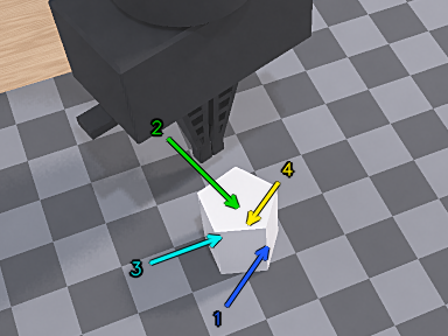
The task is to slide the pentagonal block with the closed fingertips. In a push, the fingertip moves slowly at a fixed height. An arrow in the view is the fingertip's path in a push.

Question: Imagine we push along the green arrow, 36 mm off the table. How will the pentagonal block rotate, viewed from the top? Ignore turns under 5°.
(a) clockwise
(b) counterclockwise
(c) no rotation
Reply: c
